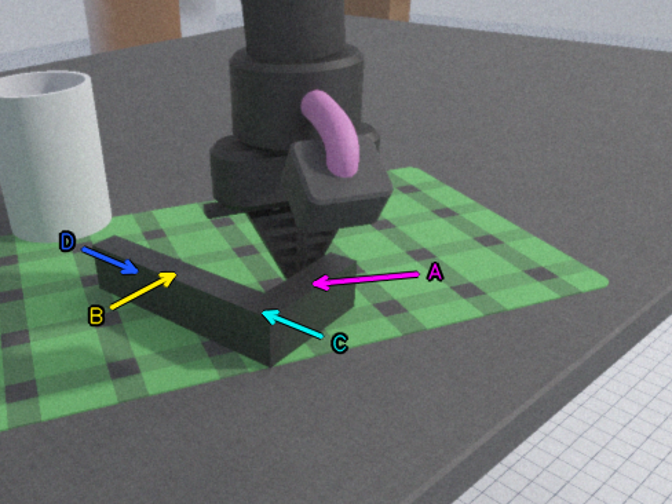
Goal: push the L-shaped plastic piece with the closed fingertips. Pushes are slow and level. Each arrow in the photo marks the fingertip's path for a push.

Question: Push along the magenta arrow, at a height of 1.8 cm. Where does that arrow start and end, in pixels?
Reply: From (416, 274) to (315, 283)

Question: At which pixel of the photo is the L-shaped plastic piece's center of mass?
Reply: (222, 296)

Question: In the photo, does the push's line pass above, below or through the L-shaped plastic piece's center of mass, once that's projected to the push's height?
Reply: Through it

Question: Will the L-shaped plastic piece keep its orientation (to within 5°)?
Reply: Yes
